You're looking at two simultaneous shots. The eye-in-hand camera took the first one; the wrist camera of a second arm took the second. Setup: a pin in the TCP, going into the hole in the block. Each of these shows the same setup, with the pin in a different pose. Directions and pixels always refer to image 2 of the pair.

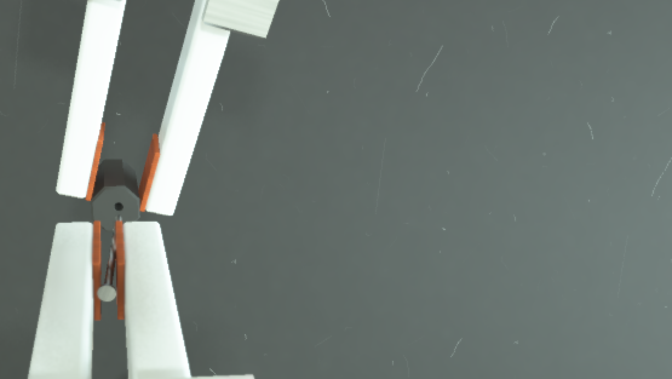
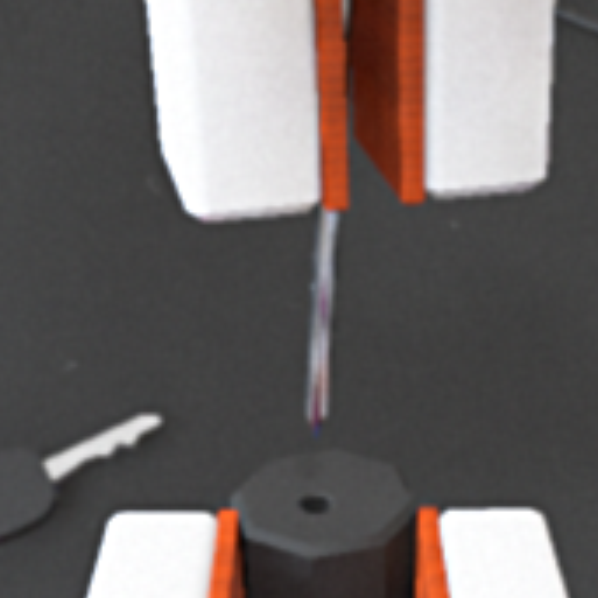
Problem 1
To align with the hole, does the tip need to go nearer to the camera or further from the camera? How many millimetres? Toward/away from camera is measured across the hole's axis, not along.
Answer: 0.5 mm further

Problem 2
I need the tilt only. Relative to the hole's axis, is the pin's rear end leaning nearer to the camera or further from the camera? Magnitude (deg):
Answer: 1° further

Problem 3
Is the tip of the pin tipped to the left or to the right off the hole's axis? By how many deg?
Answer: 5° left
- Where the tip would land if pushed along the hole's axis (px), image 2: (317, 505)
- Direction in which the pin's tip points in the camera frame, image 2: [-0.10, 0.82, 0.56]
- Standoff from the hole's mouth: 9.3 mm

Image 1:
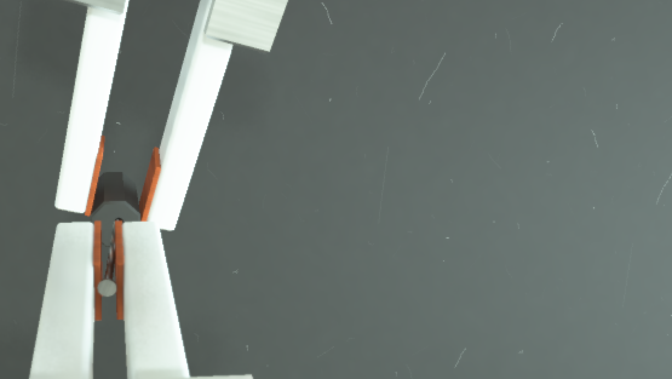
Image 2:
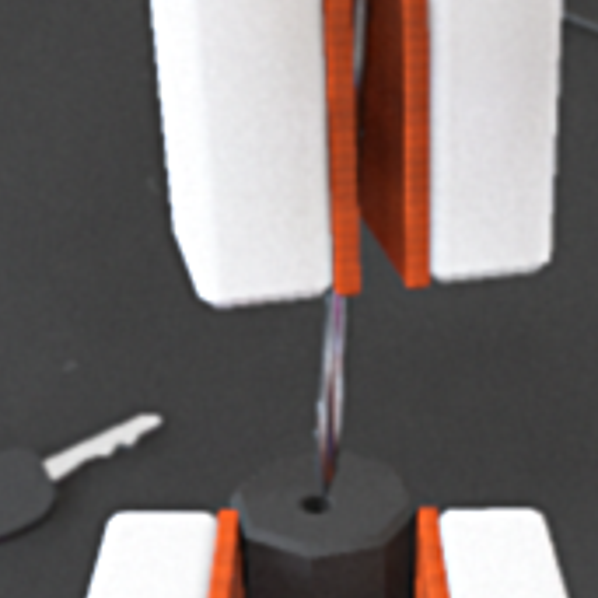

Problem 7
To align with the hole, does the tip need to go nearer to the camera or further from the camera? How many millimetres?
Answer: 2.0 mm further

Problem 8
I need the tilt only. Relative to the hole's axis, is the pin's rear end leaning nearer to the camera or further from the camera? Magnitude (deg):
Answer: 3° nearer

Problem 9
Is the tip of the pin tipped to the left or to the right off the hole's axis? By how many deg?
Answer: 5° left
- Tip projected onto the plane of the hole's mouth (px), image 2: (324, 512)
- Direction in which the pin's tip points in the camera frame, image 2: [-0.10, 0.78, 0.61]
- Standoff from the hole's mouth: 2.3 mm
